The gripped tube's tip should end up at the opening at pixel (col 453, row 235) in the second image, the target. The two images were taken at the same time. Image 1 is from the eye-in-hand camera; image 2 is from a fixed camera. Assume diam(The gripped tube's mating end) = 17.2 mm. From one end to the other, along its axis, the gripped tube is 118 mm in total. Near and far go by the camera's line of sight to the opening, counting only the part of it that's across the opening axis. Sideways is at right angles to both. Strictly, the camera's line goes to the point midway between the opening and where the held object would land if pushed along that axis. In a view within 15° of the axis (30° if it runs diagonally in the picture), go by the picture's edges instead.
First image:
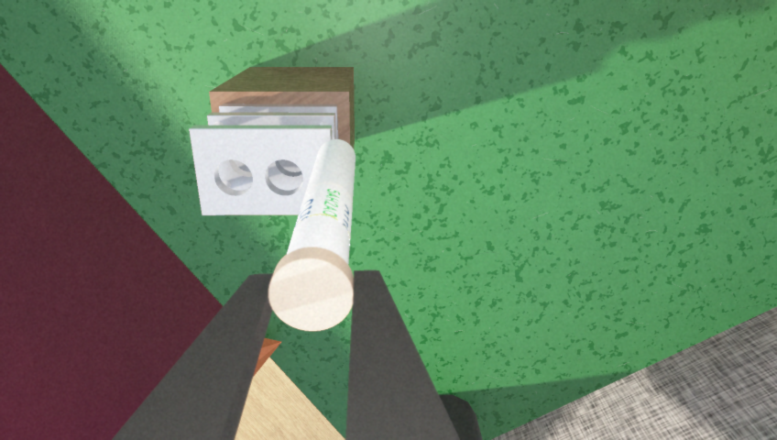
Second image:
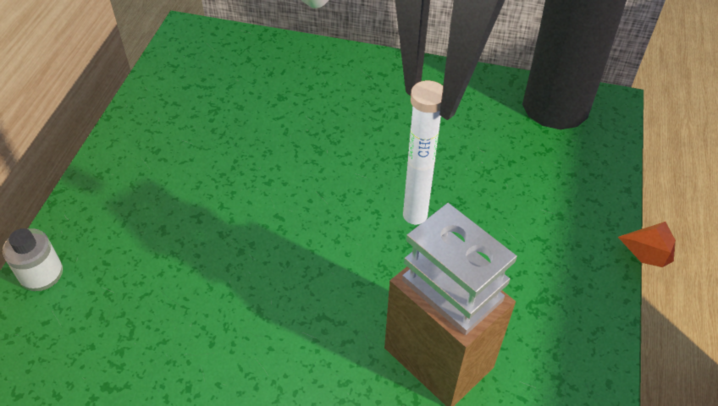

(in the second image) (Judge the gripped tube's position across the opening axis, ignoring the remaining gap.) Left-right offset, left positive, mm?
29.2 mm
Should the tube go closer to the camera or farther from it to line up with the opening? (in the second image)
Closer
